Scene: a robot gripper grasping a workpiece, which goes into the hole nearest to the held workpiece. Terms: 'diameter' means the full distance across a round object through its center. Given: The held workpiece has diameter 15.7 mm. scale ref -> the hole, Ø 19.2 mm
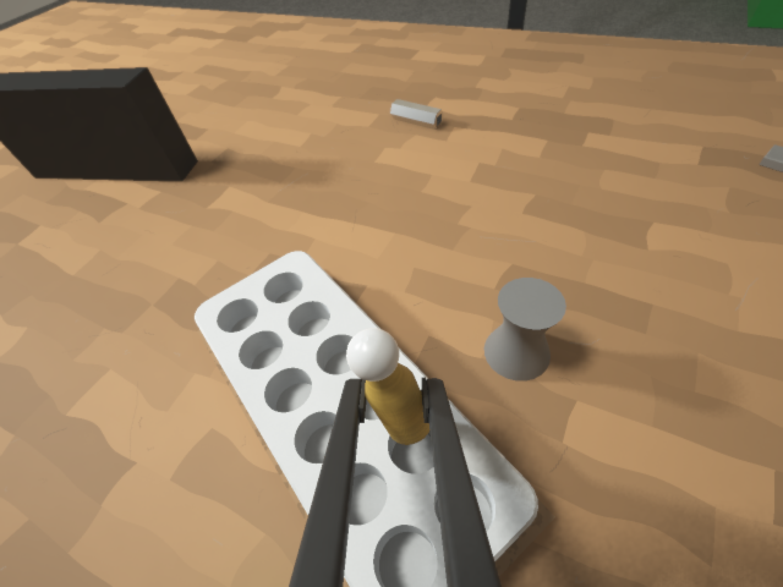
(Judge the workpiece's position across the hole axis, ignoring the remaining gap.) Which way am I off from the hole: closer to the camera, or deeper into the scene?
Deeper into the scene.
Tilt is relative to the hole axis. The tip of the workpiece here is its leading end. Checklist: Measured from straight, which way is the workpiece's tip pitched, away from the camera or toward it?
The tip is pitched 6° toward the camera.
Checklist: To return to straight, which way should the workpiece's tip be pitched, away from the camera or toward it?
The tip should be pitched 6° away from the camera.
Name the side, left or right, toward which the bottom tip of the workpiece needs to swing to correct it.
left
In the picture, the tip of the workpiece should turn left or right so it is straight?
left
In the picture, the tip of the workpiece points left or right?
right
